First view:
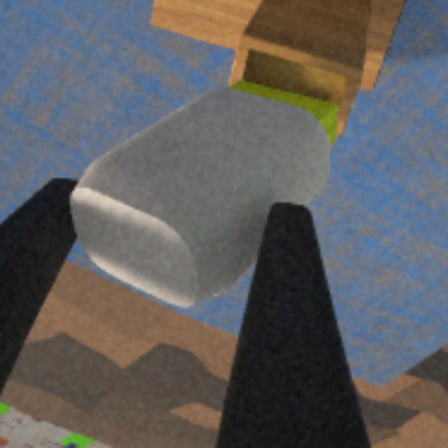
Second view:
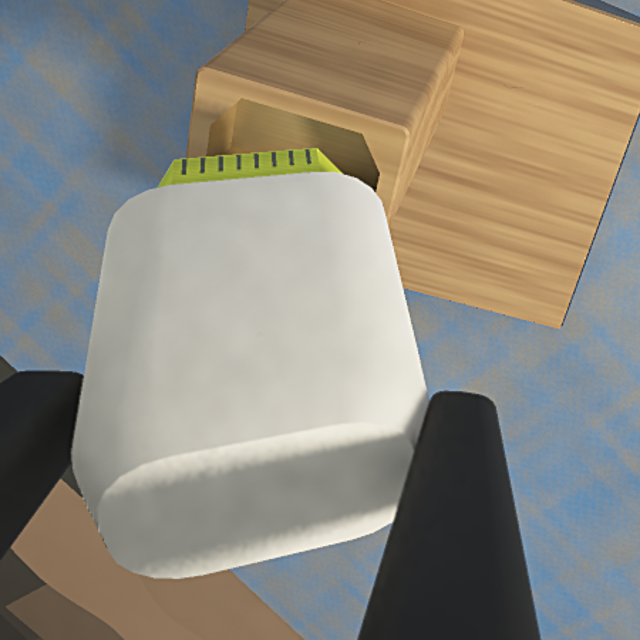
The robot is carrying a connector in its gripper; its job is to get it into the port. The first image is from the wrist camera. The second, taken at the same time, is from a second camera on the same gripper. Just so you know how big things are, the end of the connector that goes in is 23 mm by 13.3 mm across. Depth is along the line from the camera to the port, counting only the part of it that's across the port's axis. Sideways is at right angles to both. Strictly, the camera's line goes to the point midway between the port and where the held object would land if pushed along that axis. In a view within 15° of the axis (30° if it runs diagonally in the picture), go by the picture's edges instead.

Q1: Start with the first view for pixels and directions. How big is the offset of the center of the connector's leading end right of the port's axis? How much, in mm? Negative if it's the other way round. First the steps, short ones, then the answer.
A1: Tip at [287, 120], port at [291, 88]
Gap along the axis ≈ 12.8 mm
Pushed straight in, it lands at [296, 90]
Its miss has a component of 4.6 px right
Scale that way ≈ 4.38 px/mm
Offset = 4.6 / 4.38 = 1.1 mm
Final answer: 1.1
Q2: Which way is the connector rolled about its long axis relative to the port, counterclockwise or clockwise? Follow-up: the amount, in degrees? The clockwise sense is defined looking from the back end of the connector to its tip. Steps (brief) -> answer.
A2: Across its tip, its midline runs from [241, 107] to [336, 133]
Matched to the port, that would run from [242, 96] to [334, 145]
So it's rolled about 14° counterclockwise
Final answer: counterclockwise, 14°
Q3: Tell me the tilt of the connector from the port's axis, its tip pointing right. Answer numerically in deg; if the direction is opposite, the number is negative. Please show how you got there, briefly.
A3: Tip at [287, 120]
30 mm back along its center line: [203, 187]
If it were straight, that would be at [260, 214]
The difference has a component of 63.1 px left
At about 5.88 px/mm, that's 63.1 / 5.88 = 10.7 mm
Its back end leans asin(10.7 / 30) = 21° that way, so its tip points right
Final answer: 21
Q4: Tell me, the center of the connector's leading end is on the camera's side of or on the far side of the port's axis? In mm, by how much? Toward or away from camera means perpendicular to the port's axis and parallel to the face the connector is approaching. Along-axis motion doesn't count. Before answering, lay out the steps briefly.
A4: The first view: tip at [287, 120], port at [291, 88]
The second view: tip at [254, 196], port at [295, 158]
Let g be the gap along the axis, d the offset away from the first view's camera, and s the offset to the right in the first view
s ≈ 1.1 mm
In the first view it looks 6.6 mm out along the axis: 0.51 g + 0.86 d - 0.01 s = 6.6
In the second view it looks 6.9 mm out along the axis: 0.53 g - 0.8 d + 0.3 s = 6.9
Solving: g = 12.7 mm, d = 0.2 mm
Final answer: far side, 0.2 mm
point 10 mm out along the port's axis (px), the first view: [284, 111]
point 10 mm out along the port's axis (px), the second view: [270, 190]
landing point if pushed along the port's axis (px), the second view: [287, 154]
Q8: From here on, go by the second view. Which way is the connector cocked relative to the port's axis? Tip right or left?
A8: left
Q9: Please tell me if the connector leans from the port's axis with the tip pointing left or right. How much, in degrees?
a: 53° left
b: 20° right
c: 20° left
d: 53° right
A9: c
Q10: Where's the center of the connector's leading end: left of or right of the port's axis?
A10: left
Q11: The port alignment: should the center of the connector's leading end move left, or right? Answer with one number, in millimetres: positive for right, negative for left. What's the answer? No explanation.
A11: 1.1
